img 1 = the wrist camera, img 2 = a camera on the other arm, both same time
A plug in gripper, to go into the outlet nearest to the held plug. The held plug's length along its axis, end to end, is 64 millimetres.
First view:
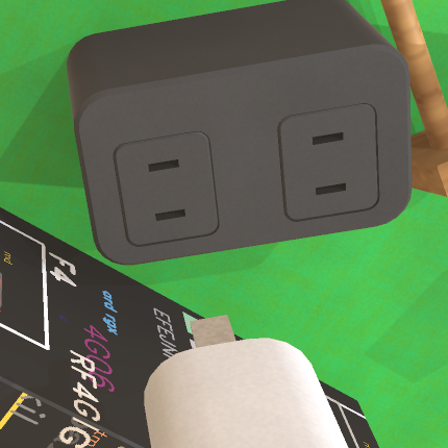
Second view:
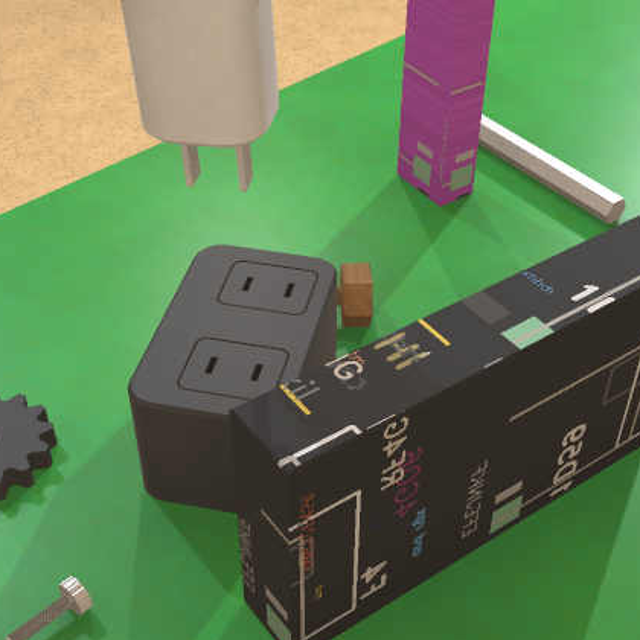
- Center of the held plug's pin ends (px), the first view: (213, 351)
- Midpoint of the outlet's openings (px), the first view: (167, 190)
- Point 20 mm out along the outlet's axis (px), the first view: (180, 235)
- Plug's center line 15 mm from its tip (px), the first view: (229, 407)
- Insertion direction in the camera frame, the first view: [-0.01, -0.42, 0.91]
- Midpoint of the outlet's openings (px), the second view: (234, 368)
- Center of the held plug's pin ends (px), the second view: (220, 182)
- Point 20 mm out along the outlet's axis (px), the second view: (229, 312)
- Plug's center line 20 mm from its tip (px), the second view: (210, 104)
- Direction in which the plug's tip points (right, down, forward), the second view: [0.01, 0.74, 0.67]
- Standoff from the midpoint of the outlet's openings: 0.0591 m
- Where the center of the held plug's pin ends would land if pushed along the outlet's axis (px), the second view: (233, 368)
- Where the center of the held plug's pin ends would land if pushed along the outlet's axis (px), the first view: (167, 190)
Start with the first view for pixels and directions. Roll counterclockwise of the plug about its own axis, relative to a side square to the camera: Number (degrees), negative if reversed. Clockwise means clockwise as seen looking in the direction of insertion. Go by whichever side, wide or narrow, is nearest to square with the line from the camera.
-6
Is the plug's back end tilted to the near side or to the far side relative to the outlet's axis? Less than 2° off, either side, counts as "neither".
Near side
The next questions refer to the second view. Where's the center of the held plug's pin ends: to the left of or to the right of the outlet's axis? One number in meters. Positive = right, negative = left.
0.0000
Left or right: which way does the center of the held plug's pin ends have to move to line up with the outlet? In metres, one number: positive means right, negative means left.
0.0000
